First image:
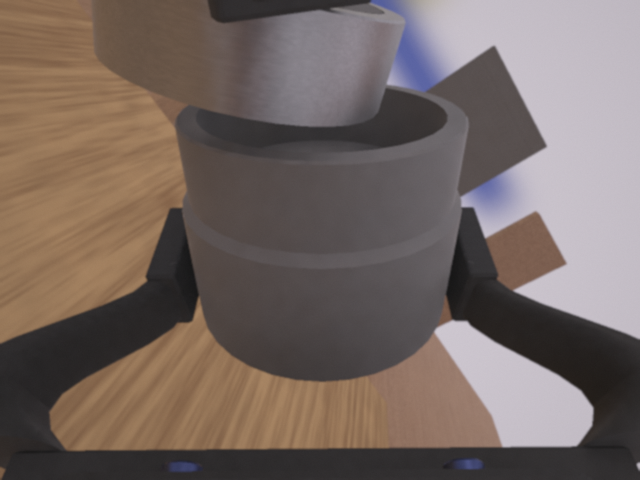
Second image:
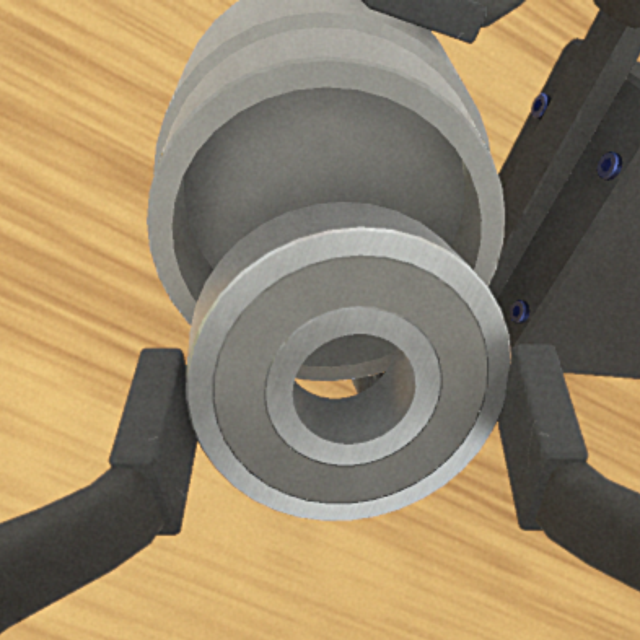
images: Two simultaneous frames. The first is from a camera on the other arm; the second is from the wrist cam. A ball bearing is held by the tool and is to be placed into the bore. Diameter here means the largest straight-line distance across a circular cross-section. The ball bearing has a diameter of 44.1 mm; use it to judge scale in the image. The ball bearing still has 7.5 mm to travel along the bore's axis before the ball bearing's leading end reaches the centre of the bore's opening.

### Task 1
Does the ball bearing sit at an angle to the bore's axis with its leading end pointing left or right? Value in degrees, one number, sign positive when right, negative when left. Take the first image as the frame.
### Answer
-13
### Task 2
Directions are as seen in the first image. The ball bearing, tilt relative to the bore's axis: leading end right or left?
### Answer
left
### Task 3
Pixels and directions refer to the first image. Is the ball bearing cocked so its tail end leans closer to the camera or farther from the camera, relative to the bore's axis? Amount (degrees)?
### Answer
3° closer
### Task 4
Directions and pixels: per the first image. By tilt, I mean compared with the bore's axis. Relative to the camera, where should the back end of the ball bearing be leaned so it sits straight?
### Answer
Away from the camera
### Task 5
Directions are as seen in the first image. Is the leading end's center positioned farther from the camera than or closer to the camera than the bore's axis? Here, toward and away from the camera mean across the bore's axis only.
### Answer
closer
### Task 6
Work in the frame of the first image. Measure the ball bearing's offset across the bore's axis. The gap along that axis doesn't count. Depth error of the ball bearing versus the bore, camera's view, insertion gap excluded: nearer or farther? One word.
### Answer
nearer
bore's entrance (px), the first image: (322, 109)
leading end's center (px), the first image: (248, 71)
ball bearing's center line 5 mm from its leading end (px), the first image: (252, 39)
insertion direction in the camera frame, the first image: [0.00, 0.85, 0.53]
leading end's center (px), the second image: (339, 349)
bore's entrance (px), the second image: (329, 247)
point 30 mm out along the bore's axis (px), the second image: (338, 378)
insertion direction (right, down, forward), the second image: [-0.07, -0.65, 0.76]
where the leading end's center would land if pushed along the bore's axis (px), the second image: (337, 320)
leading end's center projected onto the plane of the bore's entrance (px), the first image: (252, 118)
